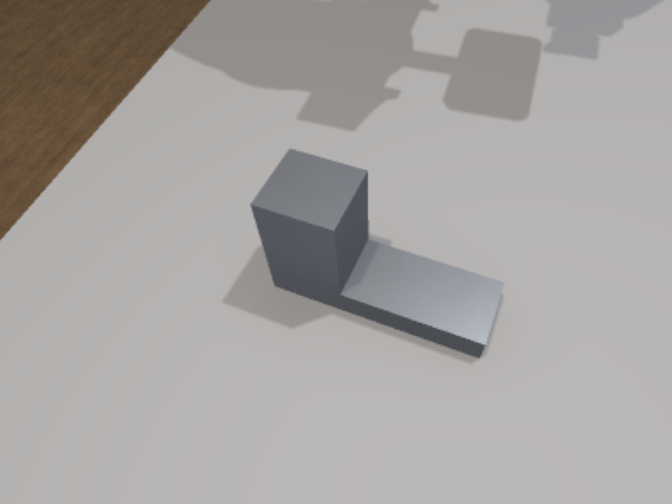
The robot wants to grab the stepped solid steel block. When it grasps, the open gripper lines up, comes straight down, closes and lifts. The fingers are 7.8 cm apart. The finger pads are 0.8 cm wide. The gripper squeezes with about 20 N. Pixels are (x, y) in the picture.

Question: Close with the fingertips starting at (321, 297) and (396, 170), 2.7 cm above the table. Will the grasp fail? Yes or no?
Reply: No
